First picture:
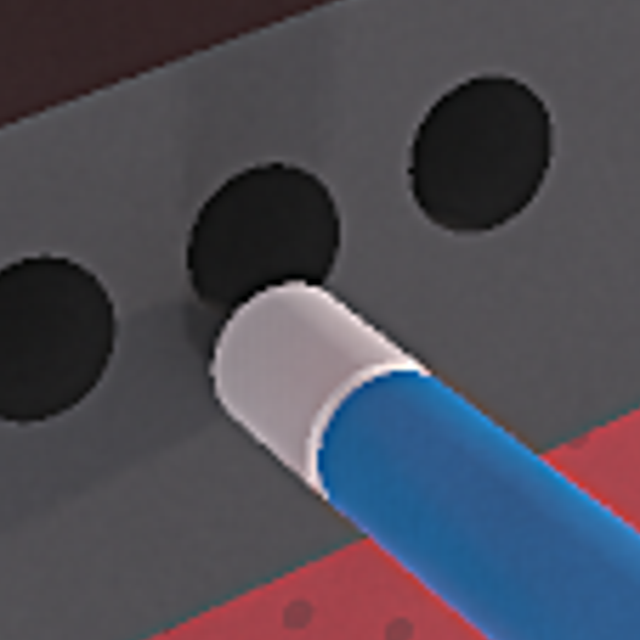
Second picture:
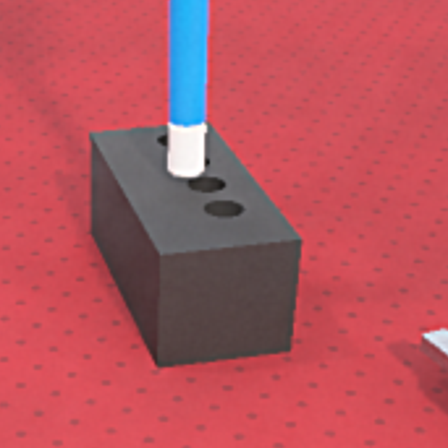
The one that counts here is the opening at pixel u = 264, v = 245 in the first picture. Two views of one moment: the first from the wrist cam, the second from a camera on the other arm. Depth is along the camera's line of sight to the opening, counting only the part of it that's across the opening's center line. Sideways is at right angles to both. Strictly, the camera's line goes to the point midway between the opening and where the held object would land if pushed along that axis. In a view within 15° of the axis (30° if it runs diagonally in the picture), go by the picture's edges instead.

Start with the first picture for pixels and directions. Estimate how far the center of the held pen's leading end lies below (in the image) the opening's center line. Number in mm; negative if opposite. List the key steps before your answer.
Leading end at [275, 350], opening at [264, 245]
Gap along the axis ≈ 2.8 mm
Pushed straight in, it lands at [252, 331]
Its miss has a component of 75.3 px toward the bottom of the picture
Scale that way ≈ 17.59 px/mm
Offset = 75.3 / 17.59 = 4.3 mm
Answer: 4.3

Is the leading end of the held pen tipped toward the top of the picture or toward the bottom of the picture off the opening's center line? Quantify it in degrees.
Up, 1°

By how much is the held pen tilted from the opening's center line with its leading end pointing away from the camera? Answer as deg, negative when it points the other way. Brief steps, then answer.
Leading end at [275, 350]
30 mm back along its center line: [561, 585]
If it were straight, that would be at [561, 574]
The difference has a component of 6.6 px further from the camera
At about 15.54 px/mm, that's 6.6 / 15.54 = 0.4 mm
Its rear end leans asin(0.4 / 30) = 1° that way, so its leading end points nearer to the camera
Answer: -1
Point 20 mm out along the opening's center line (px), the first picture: [442, 379]
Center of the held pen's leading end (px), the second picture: [186, 172]
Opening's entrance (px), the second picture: [206, 184]
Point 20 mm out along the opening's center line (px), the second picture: [210, 104]
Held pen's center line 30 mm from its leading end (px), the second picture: [188, 49]
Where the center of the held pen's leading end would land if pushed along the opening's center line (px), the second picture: [185, 183]

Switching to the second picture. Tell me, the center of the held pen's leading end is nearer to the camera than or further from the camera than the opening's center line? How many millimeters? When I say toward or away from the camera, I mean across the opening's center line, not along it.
Further, 0.4 mm
